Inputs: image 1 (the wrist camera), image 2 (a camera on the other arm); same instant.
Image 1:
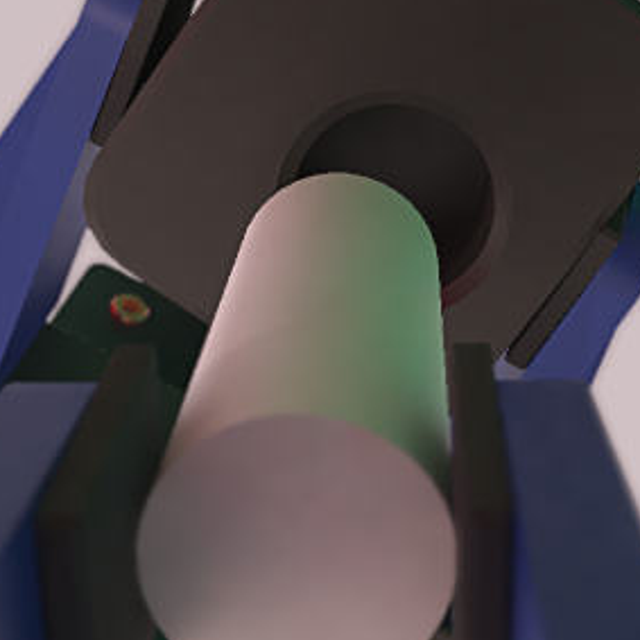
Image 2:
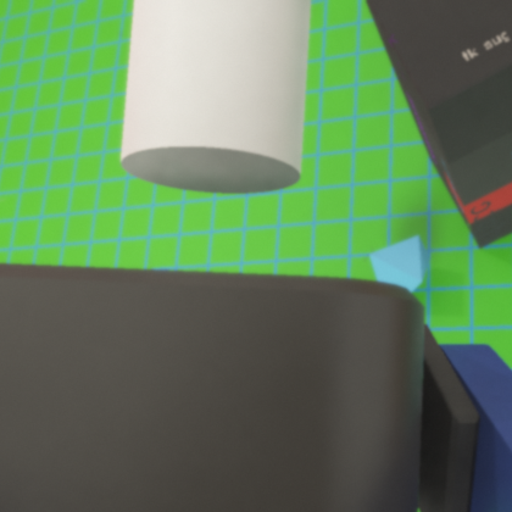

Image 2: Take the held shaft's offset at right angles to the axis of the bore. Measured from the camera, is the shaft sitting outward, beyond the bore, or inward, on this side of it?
Inward

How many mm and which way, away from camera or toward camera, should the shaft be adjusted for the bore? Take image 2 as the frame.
4.1 mm away from the camera.

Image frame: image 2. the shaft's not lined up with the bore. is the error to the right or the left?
to the left

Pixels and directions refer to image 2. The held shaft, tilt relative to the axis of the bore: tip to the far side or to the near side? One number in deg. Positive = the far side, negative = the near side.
+1

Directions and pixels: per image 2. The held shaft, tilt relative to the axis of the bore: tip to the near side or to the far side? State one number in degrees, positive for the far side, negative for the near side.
+1

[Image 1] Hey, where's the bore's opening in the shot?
(393, 208)

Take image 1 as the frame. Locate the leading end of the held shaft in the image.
(338, 269)

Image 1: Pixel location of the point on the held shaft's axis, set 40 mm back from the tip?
(308, 482)

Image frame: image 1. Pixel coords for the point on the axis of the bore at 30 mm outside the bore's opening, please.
(391, 316)

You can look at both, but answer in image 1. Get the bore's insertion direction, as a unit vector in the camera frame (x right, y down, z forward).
[-0.02, -0.29, 0.96]

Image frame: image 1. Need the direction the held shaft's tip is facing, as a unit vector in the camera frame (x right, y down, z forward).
[-0.01, -0.30, 0.95]

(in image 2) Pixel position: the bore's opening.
(235, 299)

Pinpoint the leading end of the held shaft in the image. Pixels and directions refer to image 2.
(210, 172)

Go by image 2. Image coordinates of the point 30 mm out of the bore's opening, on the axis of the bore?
(254, 5)

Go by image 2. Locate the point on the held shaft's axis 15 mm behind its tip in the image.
(222, 18)

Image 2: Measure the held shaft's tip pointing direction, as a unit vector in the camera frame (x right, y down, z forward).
[-0.07, 0.99, -0.11]

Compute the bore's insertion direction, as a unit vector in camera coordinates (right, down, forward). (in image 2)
[-0.06, 0.99, -0.12]

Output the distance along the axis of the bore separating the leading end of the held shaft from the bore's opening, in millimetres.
11.3 mm

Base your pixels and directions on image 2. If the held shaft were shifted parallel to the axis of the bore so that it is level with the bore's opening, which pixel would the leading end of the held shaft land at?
(202, 292)

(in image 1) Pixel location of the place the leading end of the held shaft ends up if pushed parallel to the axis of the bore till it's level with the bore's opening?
(344, 232)

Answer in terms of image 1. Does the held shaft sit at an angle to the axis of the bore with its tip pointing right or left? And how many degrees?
0°

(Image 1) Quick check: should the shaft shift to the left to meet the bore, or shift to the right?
It should shift to the right.

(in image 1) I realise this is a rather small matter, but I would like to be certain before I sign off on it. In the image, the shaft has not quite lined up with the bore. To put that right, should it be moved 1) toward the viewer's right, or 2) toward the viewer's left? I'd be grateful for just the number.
1
